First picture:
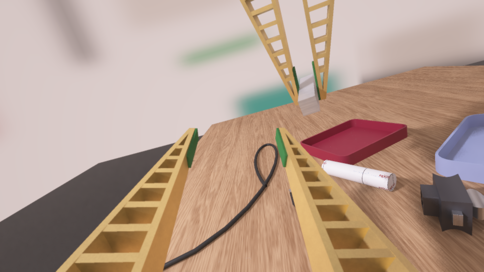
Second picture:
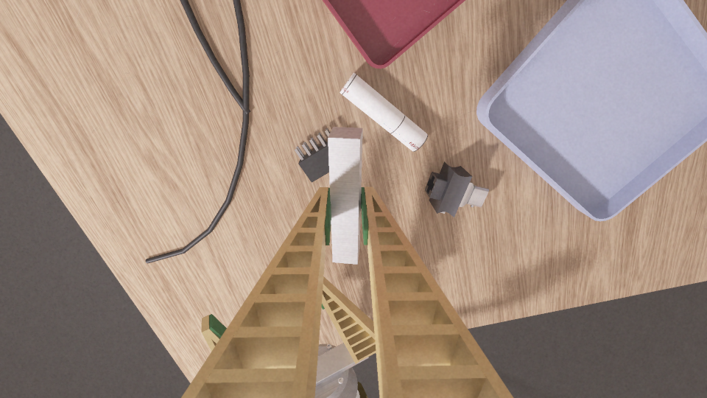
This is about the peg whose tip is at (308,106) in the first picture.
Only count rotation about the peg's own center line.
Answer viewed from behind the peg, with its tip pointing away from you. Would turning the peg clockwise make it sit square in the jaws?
no
